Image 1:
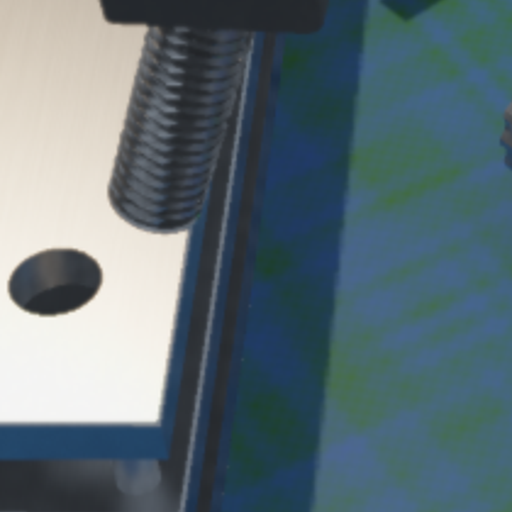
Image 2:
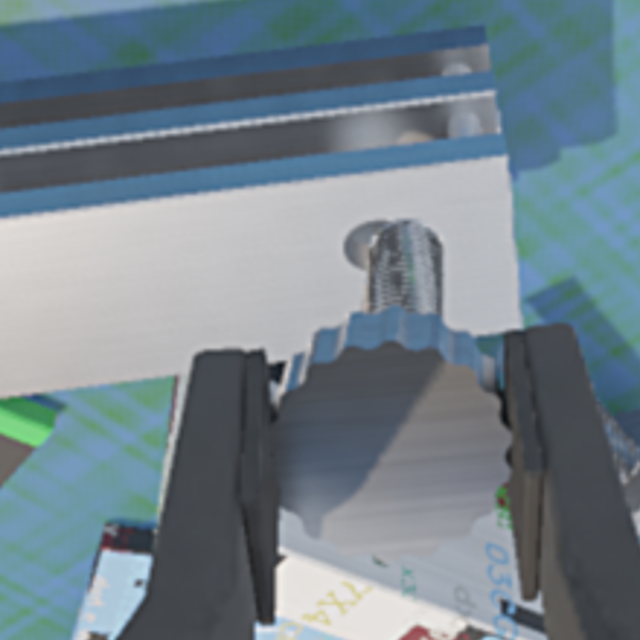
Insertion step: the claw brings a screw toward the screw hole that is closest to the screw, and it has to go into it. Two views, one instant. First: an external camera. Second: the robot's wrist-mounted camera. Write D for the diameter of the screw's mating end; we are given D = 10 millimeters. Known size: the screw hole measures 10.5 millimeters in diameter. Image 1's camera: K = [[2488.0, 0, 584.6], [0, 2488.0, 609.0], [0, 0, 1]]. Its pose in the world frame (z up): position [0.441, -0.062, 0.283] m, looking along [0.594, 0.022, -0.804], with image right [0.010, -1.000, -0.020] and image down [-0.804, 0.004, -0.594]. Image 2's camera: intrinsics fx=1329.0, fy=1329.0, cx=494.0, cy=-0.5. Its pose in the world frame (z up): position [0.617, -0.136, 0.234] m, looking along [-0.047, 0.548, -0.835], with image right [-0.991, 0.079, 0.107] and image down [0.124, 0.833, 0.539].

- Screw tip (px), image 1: (153, 202)
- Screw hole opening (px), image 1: (55, 281)
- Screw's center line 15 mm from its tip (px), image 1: (183, 92)
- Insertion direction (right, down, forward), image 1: [0.02, 0.59, 0.80]
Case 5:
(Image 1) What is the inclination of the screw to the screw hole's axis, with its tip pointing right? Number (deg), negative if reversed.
-20
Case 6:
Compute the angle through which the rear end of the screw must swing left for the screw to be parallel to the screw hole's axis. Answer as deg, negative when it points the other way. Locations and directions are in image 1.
20
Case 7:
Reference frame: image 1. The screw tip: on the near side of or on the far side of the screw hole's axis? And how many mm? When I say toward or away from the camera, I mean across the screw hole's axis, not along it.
9 mm to the near side
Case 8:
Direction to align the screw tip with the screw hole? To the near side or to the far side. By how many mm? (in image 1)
9 mm to the far side
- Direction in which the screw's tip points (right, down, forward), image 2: [-0.03, -0.23, 0.97]
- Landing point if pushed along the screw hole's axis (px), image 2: (401, 170)
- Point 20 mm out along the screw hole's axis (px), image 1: (17, 144)
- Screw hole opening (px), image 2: (378, 246)
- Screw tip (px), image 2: (407, 251)
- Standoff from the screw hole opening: 17 mm
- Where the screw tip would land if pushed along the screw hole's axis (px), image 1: (178, 314)
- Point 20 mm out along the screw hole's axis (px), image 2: (383, 349)
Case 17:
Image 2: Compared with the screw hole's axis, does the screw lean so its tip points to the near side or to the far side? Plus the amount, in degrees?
20° to the far side
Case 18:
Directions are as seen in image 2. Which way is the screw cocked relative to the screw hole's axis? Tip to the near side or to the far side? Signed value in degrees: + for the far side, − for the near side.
20
